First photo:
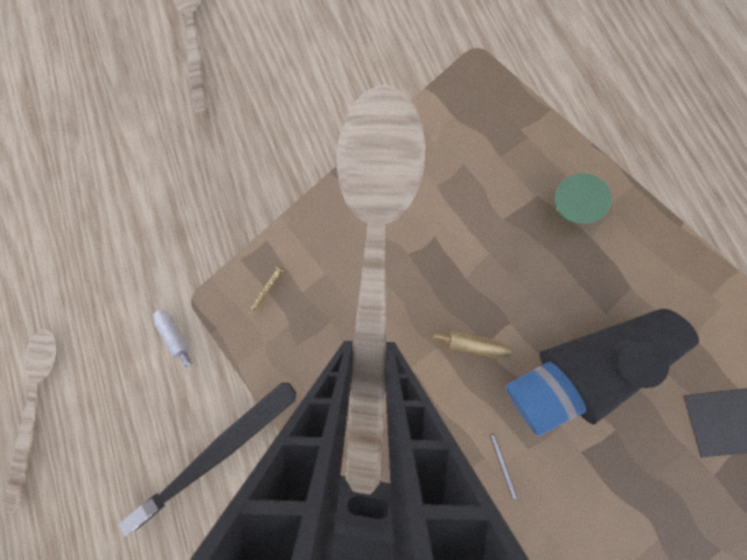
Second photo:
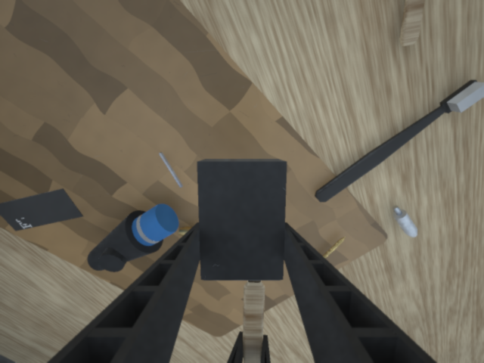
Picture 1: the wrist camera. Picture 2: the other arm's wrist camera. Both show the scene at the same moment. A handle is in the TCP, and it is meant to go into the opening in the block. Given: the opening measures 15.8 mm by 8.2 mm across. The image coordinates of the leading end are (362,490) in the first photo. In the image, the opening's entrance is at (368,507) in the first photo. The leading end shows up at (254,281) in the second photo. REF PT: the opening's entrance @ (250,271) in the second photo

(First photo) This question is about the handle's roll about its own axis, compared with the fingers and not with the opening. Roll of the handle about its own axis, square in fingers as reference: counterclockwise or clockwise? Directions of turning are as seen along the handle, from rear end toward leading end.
Clockwise

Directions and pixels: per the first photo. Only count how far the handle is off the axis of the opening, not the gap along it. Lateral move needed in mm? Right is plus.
2 mm

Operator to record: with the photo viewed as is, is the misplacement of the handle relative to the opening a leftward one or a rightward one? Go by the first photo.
Leftward

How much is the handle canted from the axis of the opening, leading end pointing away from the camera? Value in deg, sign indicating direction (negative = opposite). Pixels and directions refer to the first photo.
-4

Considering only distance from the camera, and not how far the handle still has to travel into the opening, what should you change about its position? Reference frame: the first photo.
Move it closer to the camera

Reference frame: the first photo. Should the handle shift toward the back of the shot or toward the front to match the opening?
Toward the front

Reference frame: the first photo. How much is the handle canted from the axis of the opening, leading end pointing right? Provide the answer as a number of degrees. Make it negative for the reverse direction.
-1

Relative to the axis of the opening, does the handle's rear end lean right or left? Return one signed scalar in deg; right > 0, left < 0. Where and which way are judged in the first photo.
1
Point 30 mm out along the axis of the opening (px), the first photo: (370,434)
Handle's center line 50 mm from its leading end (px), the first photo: (369,358)
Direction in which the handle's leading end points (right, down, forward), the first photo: [-0.05, 0.99, 0.15]
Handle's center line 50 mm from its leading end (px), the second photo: (252,351)
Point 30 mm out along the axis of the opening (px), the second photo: (249,319)
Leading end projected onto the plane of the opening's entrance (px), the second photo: (254,270)
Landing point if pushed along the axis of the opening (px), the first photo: (361,504)
